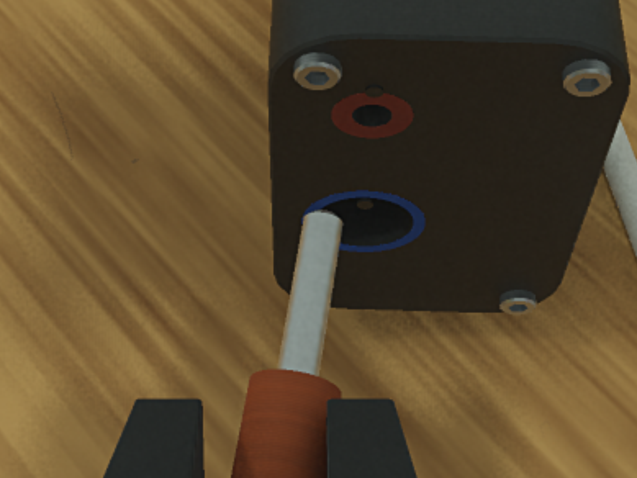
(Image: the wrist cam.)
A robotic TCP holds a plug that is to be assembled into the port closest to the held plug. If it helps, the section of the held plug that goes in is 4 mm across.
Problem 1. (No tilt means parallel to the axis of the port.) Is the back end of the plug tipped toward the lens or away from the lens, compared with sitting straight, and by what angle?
Away from the lens, 2.7°

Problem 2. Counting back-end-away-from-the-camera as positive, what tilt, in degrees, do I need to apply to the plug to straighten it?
-2.7 degrees

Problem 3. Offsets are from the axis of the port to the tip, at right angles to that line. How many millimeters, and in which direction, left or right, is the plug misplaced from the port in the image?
5 mm, left

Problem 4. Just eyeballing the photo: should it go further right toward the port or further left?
It should go further right.

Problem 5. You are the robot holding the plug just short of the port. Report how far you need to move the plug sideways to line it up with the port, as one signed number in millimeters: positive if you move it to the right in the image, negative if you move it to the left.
+5 mm

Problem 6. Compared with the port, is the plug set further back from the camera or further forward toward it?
Further forward

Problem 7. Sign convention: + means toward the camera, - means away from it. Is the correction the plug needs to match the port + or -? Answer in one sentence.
The correction is -.

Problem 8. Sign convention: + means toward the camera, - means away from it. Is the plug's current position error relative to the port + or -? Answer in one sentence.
The error is +.

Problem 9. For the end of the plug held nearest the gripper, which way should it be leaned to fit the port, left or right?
right

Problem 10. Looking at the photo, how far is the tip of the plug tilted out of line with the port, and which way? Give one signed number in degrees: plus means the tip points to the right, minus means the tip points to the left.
7.6°

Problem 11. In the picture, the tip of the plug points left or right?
right
